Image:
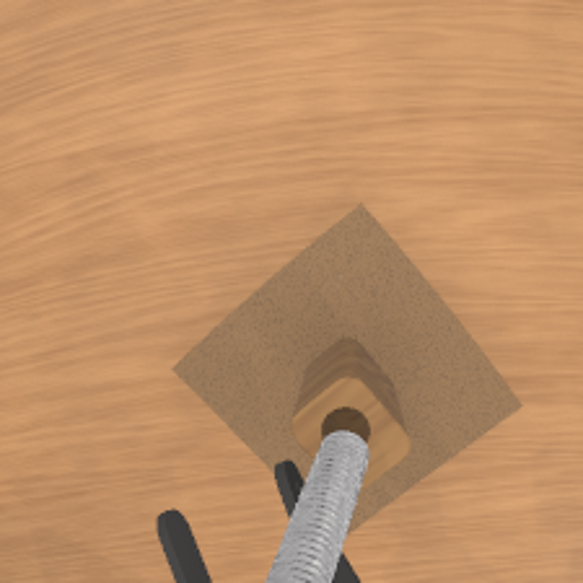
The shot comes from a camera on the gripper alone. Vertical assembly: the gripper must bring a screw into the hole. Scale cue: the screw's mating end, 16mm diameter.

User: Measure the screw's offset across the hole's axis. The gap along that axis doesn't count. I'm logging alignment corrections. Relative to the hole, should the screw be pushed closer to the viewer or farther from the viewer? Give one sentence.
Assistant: It should be pushed closer to the viewer.

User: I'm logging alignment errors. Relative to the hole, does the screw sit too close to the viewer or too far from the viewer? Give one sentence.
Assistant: It sits too far from the viewer.

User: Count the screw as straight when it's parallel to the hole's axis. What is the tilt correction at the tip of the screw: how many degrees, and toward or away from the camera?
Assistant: 13° away from the camera

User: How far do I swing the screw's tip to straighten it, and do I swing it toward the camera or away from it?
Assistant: 13°, away from the camera

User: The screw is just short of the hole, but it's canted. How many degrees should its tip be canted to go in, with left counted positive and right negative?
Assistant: +11°

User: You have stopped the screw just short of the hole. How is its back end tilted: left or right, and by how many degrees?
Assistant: Left, 11°

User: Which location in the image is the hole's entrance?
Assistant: [345, 430]

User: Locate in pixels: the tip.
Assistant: [345, 451]

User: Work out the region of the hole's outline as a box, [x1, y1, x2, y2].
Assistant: [321, 407, 370, 453]

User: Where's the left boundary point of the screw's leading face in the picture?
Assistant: [322, 449]

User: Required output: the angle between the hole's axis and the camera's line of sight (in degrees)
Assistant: 17

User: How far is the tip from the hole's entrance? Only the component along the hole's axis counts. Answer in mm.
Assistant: Unclear from this far: probably 13 to 37 mm. A closer look would help.

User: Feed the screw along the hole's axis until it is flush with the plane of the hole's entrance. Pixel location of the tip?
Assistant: [345, 435]

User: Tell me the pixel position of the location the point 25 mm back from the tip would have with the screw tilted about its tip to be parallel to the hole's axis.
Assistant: [345, 480]

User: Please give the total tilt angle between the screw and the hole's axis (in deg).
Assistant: 17

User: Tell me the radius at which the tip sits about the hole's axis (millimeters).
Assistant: 2
